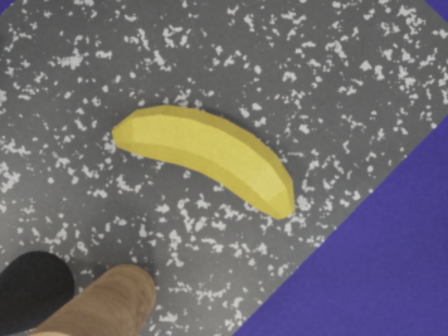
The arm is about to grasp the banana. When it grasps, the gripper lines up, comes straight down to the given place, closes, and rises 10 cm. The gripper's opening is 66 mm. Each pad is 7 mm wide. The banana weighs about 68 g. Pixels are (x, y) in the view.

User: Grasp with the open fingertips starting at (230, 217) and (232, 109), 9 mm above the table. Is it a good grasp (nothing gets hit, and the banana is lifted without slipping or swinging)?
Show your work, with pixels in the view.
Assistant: Way in: clear.
The fingers overlap it by 21 mm from their tips.
Width at the pads: 45 mm
Once gripped, the pads press on it about 15° from head-on.
Weight: about 68 g
Center of mass: (210, 152), 14 mm horizontally from the middle of where it's gripped
The pads can hold that.
Answer: Yes
